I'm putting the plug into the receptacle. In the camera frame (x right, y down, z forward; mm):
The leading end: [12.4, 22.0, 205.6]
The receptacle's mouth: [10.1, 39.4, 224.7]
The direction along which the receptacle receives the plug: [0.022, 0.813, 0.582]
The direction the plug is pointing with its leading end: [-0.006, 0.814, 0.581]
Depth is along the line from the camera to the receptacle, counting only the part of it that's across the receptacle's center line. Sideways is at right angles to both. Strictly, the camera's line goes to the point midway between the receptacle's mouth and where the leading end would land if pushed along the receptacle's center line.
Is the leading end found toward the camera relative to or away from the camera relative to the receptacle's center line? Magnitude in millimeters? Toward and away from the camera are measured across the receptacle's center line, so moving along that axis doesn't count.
toward, 5.2 mm

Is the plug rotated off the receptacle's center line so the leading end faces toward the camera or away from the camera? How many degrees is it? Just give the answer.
toward, 0.2°

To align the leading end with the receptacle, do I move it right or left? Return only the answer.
left

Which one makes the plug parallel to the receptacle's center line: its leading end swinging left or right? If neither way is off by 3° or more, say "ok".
ok
